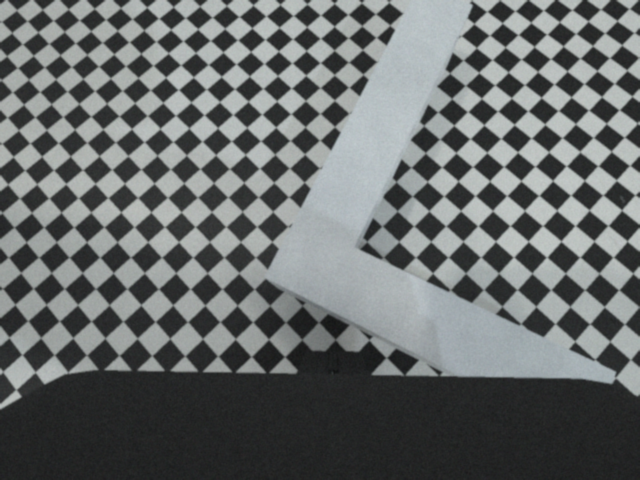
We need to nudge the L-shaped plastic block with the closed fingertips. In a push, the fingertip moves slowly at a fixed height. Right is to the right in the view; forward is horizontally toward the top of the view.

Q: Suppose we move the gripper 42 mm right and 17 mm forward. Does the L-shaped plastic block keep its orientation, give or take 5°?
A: No.

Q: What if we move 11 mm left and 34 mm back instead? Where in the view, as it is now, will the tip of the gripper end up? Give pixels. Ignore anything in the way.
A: (301, 472)

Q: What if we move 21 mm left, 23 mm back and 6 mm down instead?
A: (276, 432)

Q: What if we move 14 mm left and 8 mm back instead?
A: (293, 390)

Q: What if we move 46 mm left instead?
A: (207, 367)
